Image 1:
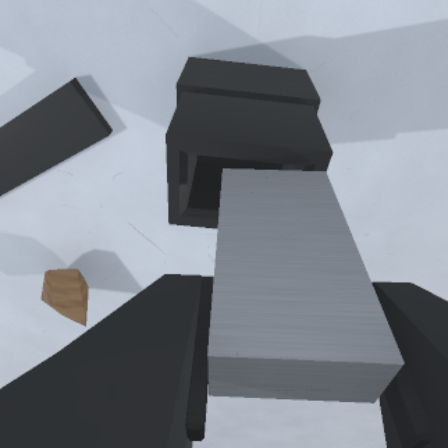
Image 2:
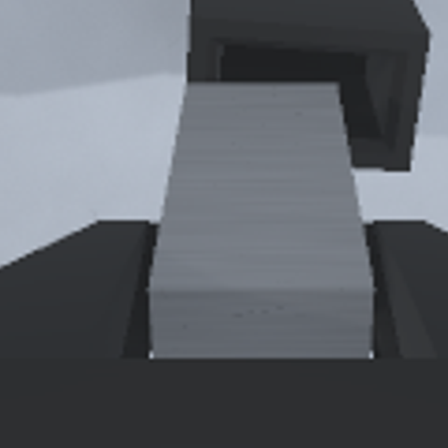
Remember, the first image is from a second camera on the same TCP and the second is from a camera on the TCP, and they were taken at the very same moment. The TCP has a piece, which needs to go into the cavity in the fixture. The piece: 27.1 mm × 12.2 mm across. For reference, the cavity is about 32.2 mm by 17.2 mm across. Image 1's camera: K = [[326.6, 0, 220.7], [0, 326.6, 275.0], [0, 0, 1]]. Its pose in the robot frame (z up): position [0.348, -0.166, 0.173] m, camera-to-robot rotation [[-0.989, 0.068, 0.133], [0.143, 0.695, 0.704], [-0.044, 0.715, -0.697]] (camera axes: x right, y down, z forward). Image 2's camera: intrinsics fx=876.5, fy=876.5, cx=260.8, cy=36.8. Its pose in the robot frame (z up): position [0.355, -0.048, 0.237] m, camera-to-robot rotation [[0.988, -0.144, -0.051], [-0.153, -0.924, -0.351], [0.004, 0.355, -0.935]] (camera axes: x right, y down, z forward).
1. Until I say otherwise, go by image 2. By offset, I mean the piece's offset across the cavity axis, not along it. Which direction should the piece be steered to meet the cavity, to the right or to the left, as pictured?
It should be steered to the right.

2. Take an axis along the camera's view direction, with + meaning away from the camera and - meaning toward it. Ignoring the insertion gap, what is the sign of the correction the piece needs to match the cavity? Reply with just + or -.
-

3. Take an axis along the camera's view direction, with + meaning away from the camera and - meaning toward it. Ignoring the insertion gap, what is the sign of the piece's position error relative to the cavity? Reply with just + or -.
+

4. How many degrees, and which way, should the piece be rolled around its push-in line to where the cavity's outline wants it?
4° clockwise.

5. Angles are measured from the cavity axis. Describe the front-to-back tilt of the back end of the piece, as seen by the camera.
Leaning away from the camera

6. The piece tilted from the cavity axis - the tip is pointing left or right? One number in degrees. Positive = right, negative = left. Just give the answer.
0

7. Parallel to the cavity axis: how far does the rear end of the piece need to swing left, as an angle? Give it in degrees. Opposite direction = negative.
0

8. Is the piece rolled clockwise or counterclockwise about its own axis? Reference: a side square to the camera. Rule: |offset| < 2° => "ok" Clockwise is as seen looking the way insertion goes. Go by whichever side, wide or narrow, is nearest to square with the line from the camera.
ok
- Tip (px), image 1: [271, 190]
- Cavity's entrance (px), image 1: [242, 191]
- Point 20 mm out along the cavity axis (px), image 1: [242, 236]
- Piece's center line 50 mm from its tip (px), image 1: [292, 343]
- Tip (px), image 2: [261, 114]
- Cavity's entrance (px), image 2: [303, 97]
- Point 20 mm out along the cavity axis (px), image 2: [309, 149]
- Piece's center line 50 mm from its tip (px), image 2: [261, 293]
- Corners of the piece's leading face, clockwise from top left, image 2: [185, 83], [336, 83], [334, 143], [187, 143]
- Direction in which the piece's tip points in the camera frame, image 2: [0.00, -0.38, 0.92]
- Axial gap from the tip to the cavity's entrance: 2.4 mm
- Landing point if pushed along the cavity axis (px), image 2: [261, 108]
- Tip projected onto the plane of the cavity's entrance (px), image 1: [270, 185]
